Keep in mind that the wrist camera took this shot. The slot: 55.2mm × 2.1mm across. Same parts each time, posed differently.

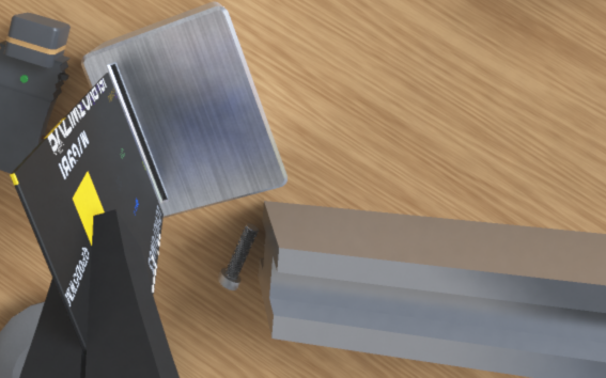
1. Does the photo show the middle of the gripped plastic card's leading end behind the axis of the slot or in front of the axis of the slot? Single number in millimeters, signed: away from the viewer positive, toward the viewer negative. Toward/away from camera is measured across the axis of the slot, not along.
0.0
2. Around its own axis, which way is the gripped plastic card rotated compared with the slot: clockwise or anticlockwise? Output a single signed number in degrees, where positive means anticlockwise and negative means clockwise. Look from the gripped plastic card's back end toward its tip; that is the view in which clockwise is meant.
0
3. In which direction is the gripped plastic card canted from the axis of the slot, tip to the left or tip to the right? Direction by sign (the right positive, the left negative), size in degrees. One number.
0
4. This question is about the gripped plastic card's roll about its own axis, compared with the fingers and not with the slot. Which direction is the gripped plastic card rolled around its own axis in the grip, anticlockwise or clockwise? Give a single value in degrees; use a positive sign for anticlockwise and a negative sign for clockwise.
0
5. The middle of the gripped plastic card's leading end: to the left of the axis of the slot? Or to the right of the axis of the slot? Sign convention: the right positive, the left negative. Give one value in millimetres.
0.0
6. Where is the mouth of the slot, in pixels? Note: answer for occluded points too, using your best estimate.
(138, 133)
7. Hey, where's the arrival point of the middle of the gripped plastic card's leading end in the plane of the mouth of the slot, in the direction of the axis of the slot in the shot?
(138, 133)

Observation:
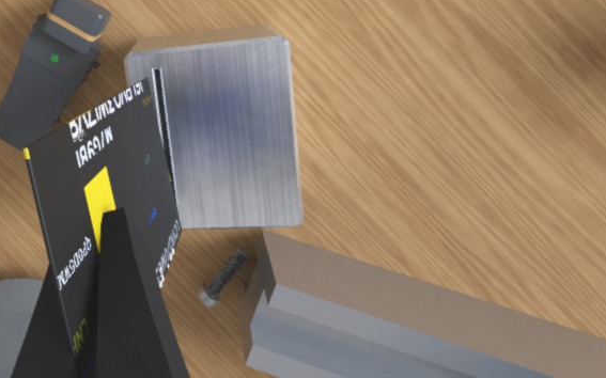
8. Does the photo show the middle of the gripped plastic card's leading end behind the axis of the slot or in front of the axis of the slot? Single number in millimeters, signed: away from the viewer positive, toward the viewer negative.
0.4
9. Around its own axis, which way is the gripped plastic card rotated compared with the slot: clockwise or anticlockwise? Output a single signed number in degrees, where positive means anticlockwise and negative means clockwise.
6
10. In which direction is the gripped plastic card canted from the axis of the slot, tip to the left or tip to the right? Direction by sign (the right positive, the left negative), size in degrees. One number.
9
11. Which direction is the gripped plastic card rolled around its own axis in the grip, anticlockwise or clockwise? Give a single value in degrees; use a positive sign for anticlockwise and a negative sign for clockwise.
-7
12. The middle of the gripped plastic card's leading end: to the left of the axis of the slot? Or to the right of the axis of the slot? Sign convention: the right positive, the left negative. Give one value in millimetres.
-0.2
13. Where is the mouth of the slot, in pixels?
(166, 143)
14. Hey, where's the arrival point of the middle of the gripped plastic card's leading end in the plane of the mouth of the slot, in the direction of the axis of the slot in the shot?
(165, 144)

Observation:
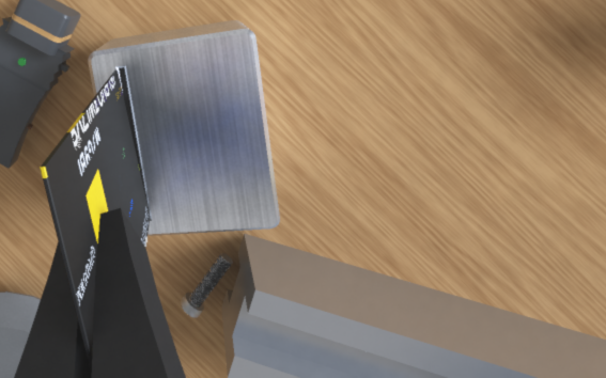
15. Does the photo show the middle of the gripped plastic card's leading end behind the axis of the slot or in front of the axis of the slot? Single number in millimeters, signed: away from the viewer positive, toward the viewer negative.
-0.1
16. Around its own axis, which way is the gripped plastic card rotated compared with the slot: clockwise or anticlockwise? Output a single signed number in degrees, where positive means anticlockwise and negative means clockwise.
3
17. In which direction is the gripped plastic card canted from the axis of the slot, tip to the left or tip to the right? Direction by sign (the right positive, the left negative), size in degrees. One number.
-1
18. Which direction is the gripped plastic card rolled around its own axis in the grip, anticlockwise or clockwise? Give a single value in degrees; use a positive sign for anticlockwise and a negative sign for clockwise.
-9
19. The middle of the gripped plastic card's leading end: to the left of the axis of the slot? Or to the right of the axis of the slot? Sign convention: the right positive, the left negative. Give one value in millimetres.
-0.6
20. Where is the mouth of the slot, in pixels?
(134, 145)
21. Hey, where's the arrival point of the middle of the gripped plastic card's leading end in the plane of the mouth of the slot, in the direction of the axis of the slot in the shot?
(132, 144)

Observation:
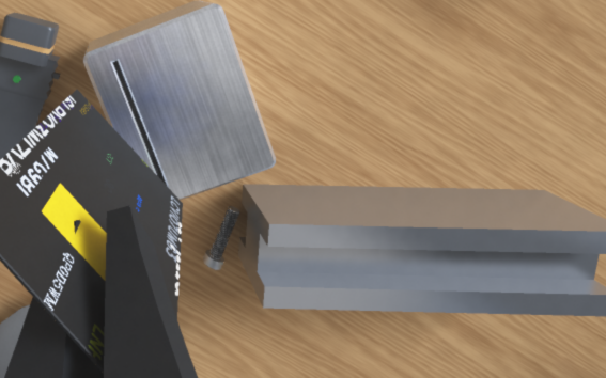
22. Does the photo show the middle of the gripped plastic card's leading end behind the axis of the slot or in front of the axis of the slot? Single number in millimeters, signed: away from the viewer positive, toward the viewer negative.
0.2
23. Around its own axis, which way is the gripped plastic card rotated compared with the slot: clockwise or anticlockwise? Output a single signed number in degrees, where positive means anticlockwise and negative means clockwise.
22
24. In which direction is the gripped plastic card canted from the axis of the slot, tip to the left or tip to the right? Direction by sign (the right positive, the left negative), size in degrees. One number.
10
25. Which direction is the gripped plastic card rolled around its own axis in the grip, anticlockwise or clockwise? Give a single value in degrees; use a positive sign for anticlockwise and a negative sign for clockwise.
22
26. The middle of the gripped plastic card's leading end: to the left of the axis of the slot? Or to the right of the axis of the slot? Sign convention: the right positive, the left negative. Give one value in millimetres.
-5.5
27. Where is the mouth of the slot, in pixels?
(140, 126)
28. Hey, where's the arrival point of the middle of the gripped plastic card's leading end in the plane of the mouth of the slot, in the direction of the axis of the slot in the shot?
(126, 129)

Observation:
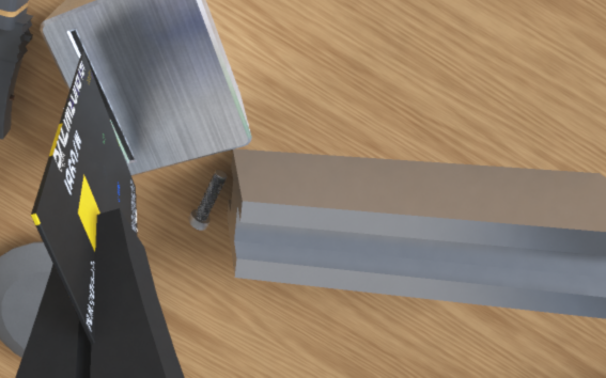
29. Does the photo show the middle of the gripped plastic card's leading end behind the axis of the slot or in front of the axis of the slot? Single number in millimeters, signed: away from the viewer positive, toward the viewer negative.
2.3
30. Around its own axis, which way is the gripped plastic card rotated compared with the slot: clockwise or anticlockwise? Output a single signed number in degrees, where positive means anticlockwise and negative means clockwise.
-4
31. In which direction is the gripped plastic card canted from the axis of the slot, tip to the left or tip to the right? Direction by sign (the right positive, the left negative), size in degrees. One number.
-6
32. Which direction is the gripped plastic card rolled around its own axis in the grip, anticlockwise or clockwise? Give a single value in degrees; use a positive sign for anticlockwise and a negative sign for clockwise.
-3
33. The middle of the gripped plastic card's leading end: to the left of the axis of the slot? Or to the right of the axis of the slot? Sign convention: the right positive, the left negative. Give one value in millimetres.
4.9
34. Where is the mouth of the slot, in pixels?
(103, 99)
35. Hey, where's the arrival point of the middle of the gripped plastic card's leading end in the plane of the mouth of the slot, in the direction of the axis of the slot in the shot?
(114, 108)

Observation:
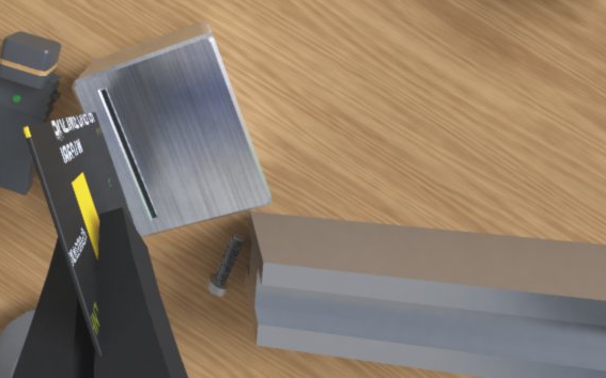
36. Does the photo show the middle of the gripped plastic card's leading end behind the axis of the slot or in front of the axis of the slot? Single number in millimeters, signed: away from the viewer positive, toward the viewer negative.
4.0
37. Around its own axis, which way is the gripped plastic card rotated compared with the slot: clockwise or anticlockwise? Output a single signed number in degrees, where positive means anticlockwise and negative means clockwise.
0
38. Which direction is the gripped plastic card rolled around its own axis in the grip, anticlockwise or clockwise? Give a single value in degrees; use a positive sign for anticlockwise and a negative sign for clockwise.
1
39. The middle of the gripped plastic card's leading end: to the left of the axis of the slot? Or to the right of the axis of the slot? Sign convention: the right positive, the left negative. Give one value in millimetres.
-0.2
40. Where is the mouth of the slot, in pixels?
(129, 155)
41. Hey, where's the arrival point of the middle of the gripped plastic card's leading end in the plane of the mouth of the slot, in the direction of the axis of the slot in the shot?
(125, 164)

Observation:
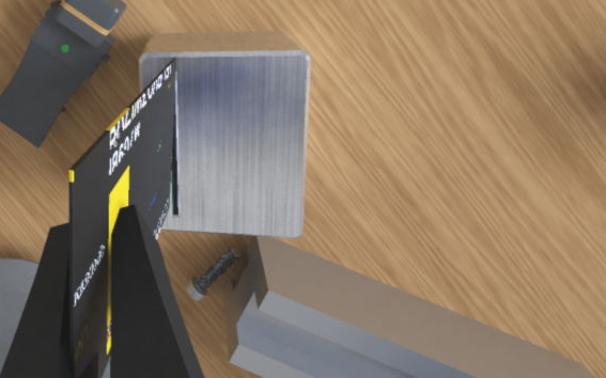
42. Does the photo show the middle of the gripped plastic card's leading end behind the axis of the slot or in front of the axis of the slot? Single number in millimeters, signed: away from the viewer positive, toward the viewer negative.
-7.6
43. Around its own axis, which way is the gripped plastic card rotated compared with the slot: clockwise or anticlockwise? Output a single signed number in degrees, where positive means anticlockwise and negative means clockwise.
-4
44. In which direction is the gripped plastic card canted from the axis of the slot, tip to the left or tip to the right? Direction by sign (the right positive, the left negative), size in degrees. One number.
9
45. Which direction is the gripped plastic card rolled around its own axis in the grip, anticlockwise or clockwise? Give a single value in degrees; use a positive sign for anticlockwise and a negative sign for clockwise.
-23
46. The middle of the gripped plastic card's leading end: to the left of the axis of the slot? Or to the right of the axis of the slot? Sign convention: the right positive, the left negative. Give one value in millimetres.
-1.1
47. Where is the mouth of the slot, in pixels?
(173, 147)
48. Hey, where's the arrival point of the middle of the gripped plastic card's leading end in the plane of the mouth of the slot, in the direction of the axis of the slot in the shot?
(172, 127)
